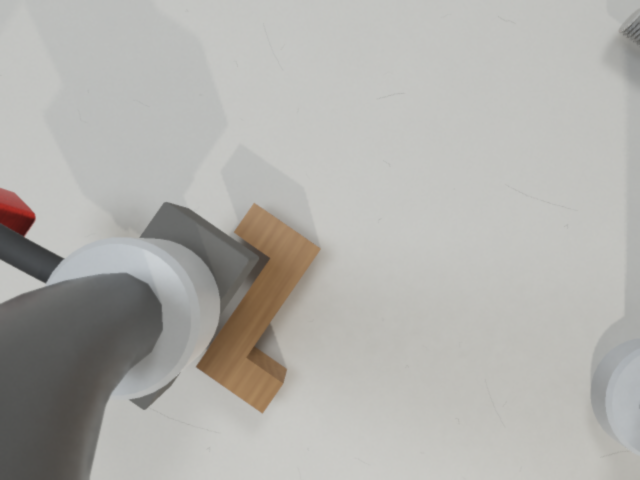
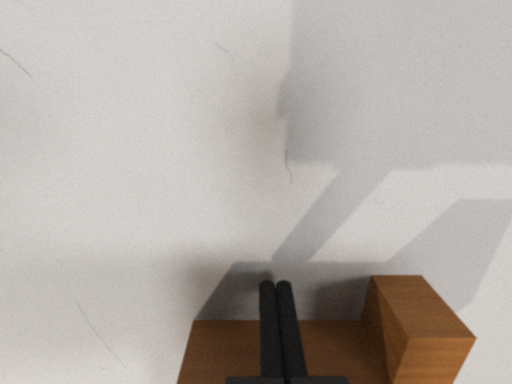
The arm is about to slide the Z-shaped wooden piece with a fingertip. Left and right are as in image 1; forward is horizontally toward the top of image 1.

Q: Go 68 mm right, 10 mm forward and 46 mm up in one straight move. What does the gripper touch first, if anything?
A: The Z-shaped wooden piece
